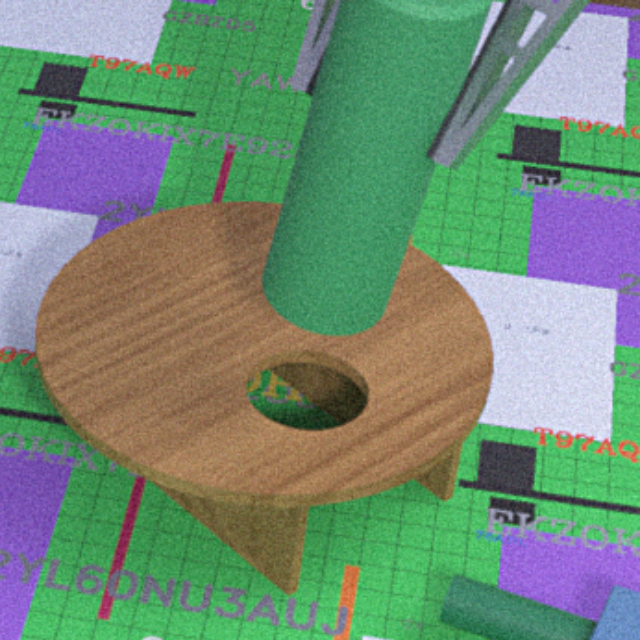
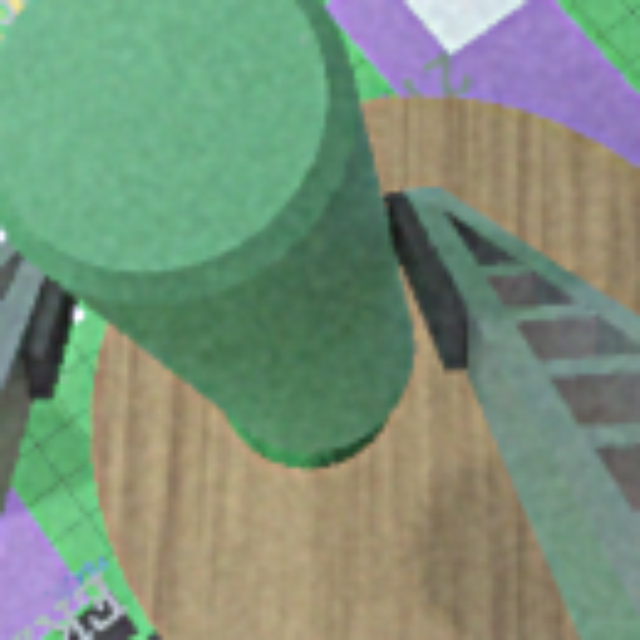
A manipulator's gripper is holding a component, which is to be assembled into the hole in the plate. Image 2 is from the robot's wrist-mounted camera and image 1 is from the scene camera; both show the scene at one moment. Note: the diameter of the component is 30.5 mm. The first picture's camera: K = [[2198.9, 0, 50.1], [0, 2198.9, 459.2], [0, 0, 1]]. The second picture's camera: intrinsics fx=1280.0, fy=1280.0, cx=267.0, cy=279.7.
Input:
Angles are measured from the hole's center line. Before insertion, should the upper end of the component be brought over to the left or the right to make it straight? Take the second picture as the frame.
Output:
right
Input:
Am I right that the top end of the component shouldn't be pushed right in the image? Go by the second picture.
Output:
No
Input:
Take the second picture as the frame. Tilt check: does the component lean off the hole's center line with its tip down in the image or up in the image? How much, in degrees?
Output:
Up, 0.6°
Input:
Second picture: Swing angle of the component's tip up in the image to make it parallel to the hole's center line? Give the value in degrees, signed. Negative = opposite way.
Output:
-0.6
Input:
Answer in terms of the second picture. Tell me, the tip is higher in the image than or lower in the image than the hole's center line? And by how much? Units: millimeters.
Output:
Lower, 1 mm
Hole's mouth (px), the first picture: [307, 389]
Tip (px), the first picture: [322, 295]
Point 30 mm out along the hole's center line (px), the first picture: [319, 294]
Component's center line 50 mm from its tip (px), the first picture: [372, 136]
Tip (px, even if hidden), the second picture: [312, 350]
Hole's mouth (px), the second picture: [307, 378]
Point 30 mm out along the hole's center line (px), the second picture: [313, 341]
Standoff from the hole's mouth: 29 mm
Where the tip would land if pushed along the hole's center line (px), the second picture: [306, 385]
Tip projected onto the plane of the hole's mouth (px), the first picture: [310, 387]
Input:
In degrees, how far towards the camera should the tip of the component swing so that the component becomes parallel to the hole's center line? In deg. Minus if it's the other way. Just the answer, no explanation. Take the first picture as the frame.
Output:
5.4
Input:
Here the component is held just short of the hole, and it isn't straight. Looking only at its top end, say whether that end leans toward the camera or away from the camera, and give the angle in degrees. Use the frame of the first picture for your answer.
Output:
Toward the camera, 5.4°
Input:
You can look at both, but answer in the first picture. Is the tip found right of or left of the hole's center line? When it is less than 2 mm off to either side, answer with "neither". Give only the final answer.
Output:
neither
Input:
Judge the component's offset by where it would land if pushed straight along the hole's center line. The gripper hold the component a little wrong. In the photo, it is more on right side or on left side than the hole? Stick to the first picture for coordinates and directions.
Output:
Right side
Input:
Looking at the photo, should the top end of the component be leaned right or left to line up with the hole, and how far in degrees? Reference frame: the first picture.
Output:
Left, 7.4°
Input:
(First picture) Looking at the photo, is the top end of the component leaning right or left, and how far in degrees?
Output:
Right, 7.4°
